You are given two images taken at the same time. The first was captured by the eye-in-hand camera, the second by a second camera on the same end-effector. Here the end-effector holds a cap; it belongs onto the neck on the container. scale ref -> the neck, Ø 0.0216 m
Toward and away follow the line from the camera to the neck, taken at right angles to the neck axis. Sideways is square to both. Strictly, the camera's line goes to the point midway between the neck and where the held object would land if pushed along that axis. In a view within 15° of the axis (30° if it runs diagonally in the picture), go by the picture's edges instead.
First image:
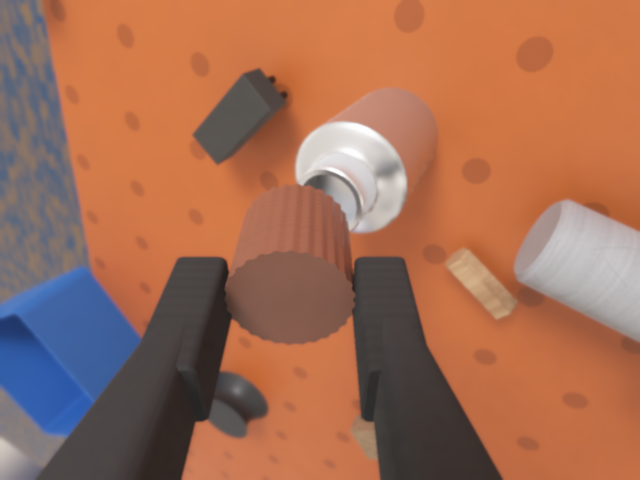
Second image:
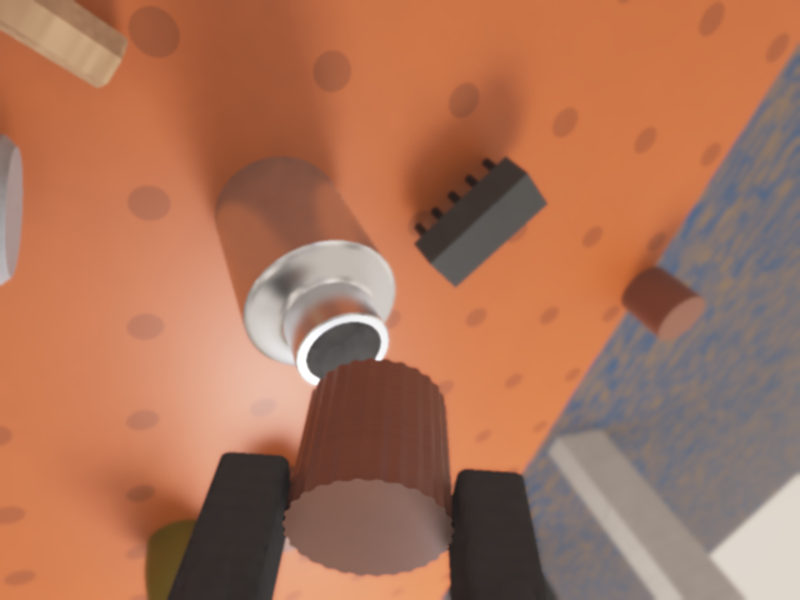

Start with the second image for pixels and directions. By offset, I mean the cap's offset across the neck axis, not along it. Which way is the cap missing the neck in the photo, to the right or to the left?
It's missing it to the right.
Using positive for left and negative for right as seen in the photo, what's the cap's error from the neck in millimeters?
-1.2 mm
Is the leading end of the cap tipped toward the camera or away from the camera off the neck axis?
Away
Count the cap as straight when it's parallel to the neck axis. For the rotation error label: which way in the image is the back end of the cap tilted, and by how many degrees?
Left, 22.1°
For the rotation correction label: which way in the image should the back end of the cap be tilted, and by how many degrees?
Right, 22.1°
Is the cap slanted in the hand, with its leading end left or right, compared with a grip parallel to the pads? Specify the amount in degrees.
0.0 degrees
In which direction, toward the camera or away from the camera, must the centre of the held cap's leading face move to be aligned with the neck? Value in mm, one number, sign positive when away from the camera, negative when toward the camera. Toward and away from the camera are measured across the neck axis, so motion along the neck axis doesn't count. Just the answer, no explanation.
-0.6
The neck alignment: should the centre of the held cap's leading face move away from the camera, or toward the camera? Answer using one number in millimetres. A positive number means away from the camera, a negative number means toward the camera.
-0.6
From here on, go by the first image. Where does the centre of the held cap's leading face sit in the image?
(295, 230)
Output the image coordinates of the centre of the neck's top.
(327, 203)
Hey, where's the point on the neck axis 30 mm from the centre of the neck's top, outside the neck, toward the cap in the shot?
(275, 258)
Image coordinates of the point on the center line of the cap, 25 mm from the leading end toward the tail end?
(290, 299)
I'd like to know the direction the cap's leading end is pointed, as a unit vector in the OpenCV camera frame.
[0.00, -0.59, 0.81]
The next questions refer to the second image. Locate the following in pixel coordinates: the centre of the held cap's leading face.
(378, 409)
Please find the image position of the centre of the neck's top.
(344, 352)
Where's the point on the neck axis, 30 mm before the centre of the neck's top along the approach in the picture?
(396, 463)
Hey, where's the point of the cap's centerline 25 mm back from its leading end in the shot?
(368, 527)
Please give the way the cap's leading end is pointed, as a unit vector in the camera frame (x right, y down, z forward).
[0.02, -0.57, 0.82]
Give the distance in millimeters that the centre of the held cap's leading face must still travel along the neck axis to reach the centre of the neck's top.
17.3 mm
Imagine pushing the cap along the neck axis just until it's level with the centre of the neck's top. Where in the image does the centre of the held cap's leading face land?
(349, 351)
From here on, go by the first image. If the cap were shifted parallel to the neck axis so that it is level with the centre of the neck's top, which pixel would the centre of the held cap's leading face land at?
(323, 201)
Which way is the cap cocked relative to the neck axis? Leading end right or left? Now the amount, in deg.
Left, 21.5 degrees
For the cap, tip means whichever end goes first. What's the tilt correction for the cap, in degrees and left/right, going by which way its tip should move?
21.5° right
